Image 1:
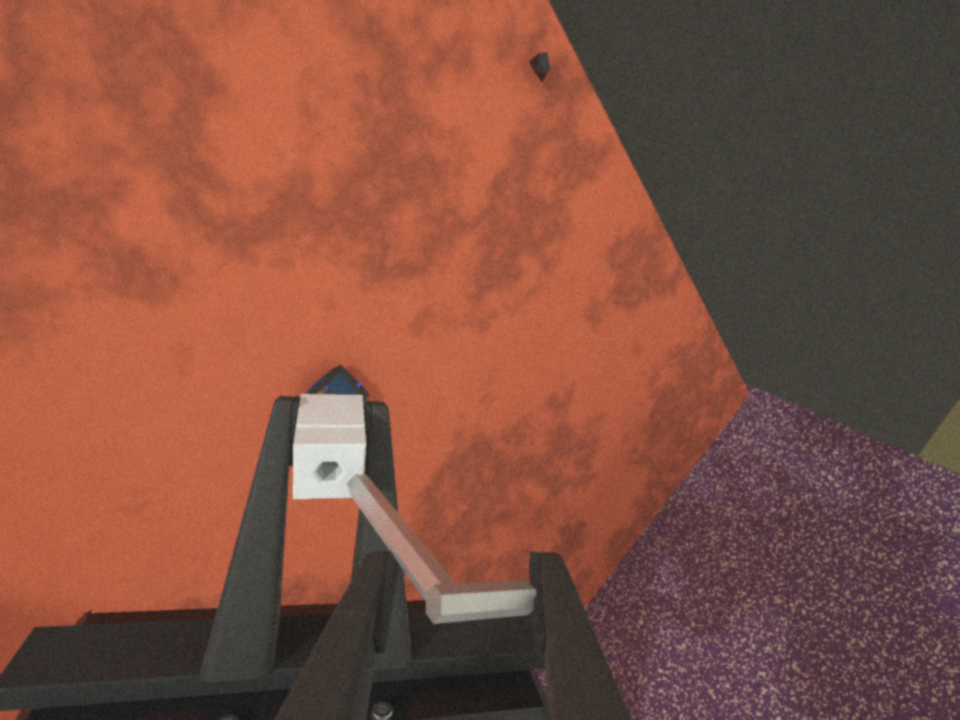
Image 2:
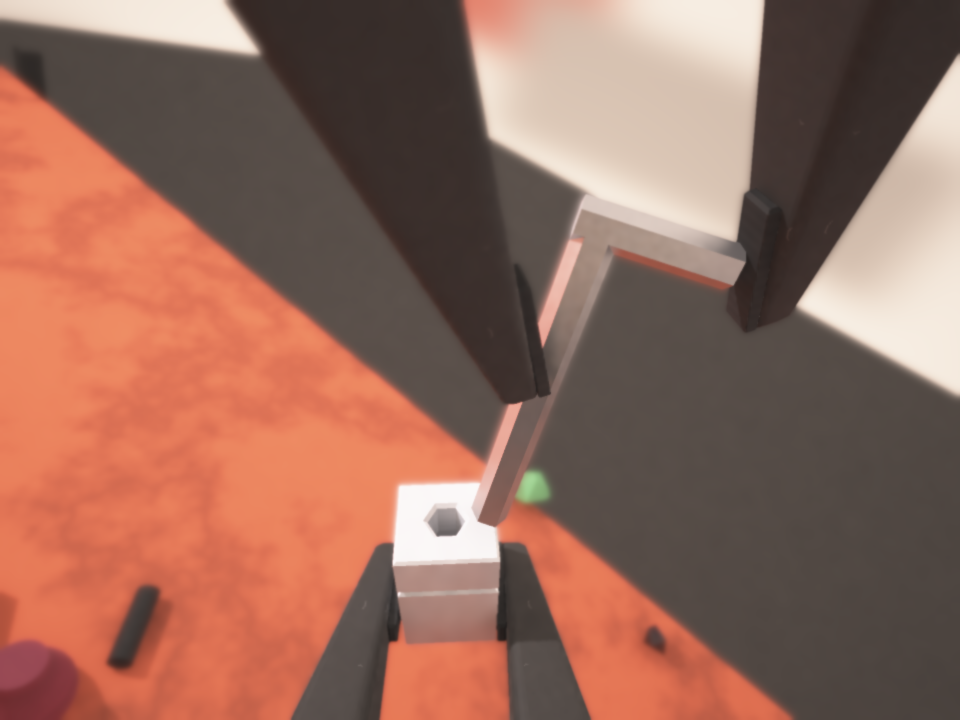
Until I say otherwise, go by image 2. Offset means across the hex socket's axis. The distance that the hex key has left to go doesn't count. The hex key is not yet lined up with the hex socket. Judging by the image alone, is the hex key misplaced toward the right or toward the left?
Toward the right
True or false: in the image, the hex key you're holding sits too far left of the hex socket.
False
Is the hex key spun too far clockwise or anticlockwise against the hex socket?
clockwise
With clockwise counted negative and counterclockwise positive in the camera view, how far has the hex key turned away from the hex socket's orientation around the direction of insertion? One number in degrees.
-13.5°
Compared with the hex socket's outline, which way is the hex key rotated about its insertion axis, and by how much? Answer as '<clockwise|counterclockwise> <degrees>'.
clockwise 13.5
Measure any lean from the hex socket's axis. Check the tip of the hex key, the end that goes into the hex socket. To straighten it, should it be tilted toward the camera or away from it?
Away from it
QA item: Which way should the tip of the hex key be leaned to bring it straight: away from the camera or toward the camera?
The tip should be leaned 10.4° away from the camera.
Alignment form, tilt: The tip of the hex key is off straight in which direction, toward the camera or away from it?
The tip is off straight by 10.4° toward the camera.
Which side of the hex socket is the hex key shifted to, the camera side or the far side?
The camera side, 1.1 mm.
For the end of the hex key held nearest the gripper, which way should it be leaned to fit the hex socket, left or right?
left
